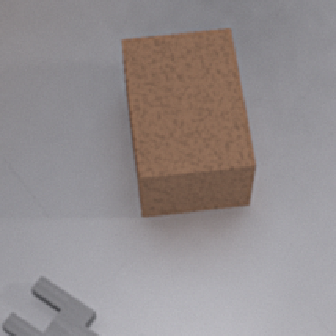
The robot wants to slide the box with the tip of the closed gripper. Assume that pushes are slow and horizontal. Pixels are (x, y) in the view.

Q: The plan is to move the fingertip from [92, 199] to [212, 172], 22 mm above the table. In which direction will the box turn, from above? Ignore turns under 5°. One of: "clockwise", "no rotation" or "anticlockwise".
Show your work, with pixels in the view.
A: In the view, it goes mostly right.
The center of mass is at [186, 123]. Projected to the push's height, it's at [186, 129].
The push's line passes below the center of mass.
Pushing right, below the center of mass, turns it counterclockwise.
Answer: anticlockwise
